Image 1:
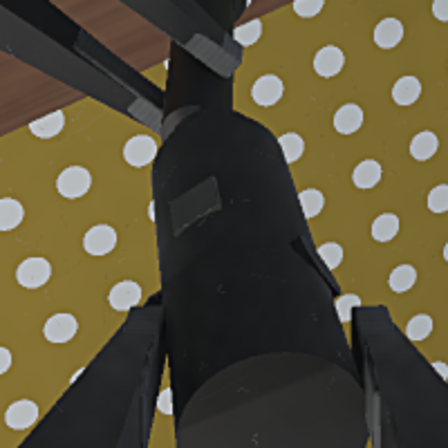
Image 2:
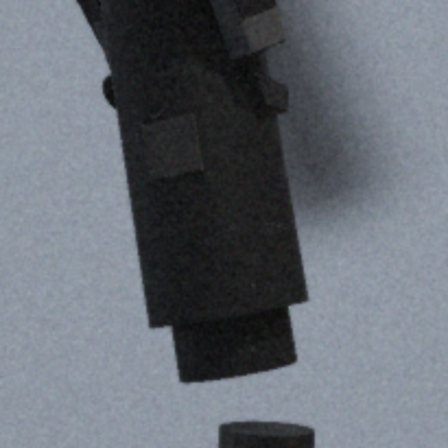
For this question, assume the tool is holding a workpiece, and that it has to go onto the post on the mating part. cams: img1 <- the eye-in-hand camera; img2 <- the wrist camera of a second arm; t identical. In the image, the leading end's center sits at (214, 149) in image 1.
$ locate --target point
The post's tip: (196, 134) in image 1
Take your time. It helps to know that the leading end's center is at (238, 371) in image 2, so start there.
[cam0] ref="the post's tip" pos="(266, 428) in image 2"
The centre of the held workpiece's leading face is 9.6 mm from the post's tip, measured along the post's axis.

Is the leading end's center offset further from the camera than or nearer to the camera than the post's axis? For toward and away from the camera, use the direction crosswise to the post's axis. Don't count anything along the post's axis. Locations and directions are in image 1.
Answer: Nearer
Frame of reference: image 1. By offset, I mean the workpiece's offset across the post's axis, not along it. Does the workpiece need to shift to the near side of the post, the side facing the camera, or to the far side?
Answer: far
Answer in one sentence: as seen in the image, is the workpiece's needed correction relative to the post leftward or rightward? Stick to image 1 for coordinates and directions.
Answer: Its needed correction is leftward.
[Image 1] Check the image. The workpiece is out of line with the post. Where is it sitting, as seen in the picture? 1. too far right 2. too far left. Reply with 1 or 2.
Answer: 1
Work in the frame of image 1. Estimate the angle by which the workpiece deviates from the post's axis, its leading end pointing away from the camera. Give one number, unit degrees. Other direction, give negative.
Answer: 10
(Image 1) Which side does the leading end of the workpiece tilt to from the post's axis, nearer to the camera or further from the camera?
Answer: Further
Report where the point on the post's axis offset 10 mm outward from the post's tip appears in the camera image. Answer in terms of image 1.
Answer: (194, 162)
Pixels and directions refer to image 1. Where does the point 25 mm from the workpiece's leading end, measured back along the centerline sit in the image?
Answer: (227, 211)
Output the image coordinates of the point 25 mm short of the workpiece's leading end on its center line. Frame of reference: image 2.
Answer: (216, 235)
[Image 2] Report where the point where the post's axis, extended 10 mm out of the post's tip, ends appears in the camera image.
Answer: (269, 371)
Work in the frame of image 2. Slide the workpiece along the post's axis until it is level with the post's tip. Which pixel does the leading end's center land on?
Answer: (236, 425)
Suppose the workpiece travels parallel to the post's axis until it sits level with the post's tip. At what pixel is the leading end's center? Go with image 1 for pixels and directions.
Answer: (215, 123)
